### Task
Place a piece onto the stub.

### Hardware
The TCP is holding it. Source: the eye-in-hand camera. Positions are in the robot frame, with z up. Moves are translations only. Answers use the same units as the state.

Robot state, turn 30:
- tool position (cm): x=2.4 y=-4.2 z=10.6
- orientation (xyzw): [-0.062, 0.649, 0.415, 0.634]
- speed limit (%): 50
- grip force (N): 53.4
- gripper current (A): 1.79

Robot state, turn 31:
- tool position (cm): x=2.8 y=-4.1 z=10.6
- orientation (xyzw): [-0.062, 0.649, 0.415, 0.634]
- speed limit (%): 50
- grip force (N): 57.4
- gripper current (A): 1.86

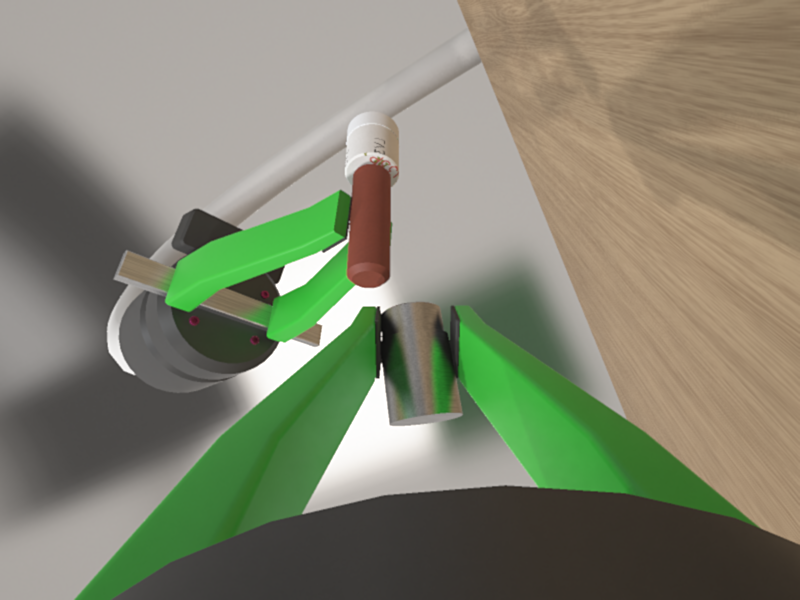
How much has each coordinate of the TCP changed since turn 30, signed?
x=0.4 y=0.1 z=0.0
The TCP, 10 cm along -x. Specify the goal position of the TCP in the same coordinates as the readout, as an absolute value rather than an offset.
x=-7.2 y=-4.1 z=10.6
